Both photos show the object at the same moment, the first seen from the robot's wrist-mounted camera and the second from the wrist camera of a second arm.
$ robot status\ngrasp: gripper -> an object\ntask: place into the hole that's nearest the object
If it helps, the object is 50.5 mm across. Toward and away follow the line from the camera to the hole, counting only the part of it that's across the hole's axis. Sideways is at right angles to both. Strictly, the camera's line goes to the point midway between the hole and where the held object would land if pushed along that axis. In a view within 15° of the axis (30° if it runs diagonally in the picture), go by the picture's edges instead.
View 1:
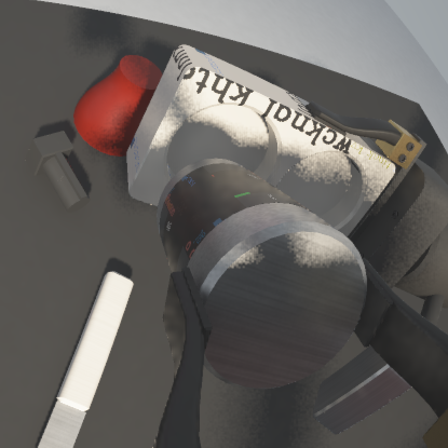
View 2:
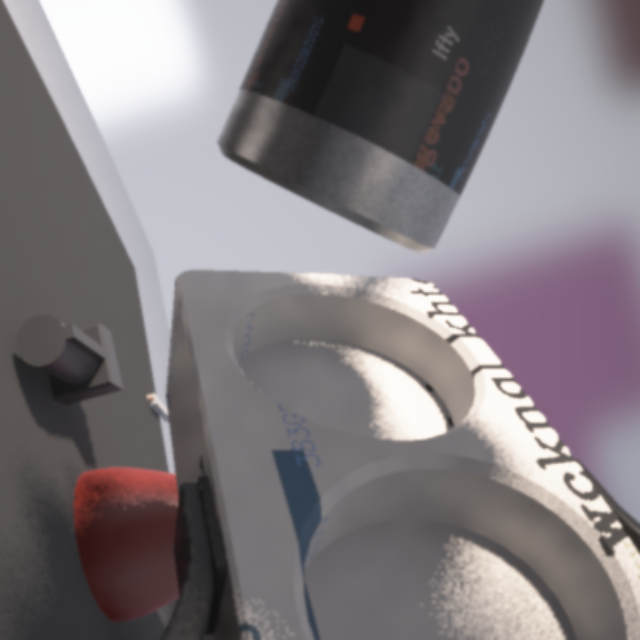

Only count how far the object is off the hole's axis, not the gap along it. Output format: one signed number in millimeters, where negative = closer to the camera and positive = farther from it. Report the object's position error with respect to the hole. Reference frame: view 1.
3
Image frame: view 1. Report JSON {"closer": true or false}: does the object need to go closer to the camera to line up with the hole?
{"closer": true}
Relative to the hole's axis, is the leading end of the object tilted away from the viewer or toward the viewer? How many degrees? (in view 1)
18.9° away
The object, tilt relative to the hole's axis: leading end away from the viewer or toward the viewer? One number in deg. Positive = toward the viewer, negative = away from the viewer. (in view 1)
-18.9
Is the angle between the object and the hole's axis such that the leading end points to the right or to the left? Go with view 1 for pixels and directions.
Left
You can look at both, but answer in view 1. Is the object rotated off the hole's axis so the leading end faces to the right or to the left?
Left
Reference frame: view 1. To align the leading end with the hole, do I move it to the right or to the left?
Right
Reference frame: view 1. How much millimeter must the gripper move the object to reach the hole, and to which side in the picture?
14 mm to the right
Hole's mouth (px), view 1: (224, 159)
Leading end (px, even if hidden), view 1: (211, 213)
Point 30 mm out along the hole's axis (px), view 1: (238, 194)
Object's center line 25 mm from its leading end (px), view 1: (225, 231)
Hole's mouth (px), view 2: (359, 348)
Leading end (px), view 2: (323, 200)
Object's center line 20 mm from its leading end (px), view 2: (362, 114)
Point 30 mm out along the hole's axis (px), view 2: (389, 226)
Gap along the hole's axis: 32 mm
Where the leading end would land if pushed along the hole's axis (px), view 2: (299, 329)
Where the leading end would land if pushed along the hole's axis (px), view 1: (199, 174)
